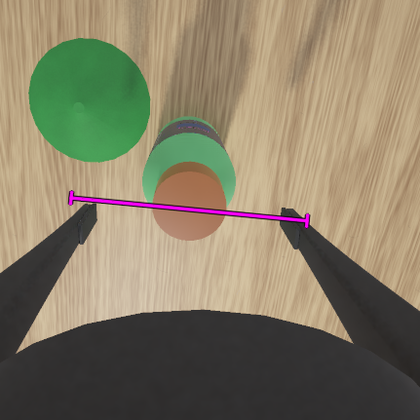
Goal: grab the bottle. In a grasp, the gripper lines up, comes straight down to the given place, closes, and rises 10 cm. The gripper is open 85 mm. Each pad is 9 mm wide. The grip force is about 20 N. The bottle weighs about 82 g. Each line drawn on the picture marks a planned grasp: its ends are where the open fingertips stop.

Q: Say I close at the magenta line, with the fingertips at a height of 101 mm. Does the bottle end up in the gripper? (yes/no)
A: no
